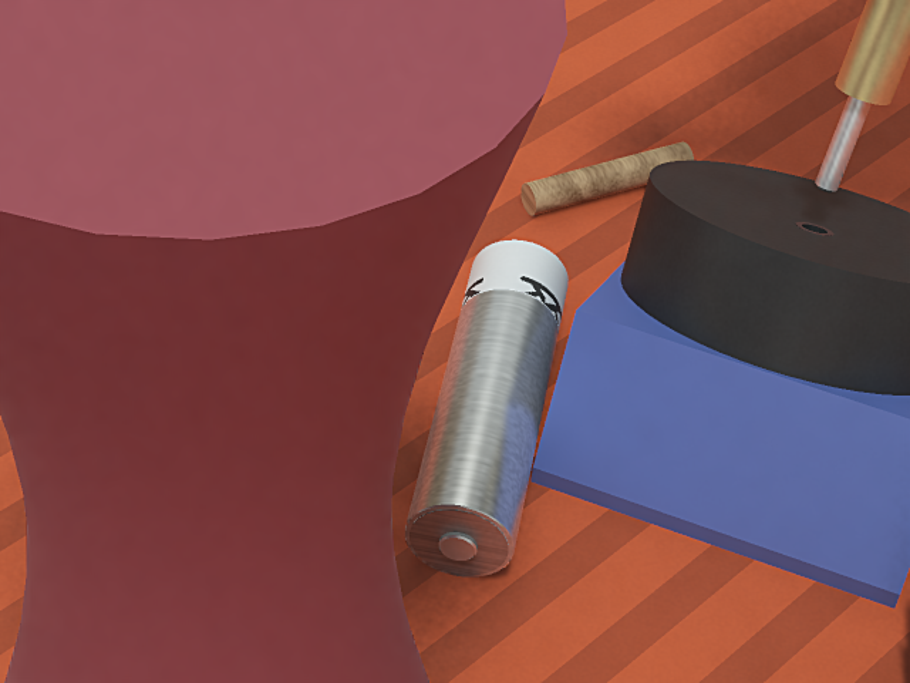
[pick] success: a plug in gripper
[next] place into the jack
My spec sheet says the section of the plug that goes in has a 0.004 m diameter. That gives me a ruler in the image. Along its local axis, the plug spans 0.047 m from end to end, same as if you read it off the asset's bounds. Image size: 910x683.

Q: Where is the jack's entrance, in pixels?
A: [814, 229]
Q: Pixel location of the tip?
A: [825, 188]
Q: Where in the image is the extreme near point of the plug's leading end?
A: [824, 191]
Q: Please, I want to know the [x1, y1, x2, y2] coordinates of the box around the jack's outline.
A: [801, 224, 827, 233]
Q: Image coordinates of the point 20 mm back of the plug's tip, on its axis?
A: [867, 81]
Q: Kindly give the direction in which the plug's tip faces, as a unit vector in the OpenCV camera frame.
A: [-0.27, 0.86, 0.44]
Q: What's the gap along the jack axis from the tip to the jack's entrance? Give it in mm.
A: 7.6 mm
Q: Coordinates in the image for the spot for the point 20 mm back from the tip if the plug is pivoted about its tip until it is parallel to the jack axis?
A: [860, 76]
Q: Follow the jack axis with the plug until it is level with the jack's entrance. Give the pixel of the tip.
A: [812, 230]
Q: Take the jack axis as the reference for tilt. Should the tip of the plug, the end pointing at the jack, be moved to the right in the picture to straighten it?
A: Yes
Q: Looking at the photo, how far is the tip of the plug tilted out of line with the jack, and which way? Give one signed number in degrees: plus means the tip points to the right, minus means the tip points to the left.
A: -4°
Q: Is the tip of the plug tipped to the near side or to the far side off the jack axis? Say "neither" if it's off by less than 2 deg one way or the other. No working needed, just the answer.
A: far side
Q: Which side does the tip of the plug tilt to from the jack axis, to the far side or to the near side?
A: far side
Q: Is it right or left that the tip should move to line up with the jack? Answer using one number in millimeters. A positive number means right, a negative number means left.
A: 0.4
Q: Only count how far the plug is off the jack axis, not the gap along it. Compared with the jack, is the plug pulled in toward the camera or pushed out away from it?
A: Pulled in
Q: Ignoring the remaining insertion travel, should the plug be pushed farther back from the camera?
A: Yes.
